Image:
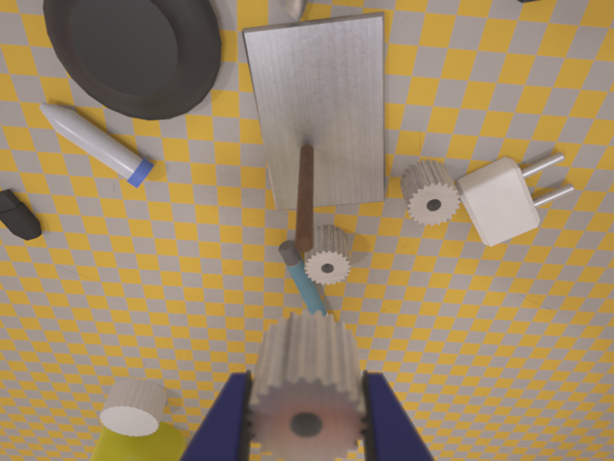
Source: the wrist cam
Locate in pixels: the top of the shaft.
[304, 245]

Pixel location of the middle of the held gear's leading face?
[308, 351]

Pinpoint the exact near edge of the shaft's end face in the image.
[304, 237]

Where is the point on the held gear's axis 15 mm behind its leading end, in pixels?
[307, 399]

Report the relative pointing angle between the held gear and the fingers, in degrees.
21.5°

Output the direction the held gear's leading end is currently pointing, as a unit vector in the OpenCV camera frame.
[0.03, -0.39, 0.92]

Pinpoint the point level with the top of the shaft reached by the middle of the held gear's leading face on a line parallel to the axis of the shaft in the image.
[310, 234]

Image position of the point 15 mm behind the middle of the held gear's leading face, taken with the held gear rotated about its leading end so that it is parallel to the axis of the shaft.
[308, 411]

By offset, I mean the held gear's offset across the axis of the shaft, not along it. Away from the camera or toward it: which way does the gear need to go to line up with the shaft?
away

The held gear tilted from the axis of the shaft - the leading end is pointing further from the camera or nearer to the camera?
Further

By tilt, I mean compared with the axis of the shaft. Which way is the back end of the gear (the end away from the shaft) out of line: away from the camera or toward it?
Toward it

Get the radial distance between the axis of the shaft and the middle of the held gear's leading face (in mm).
5 mm
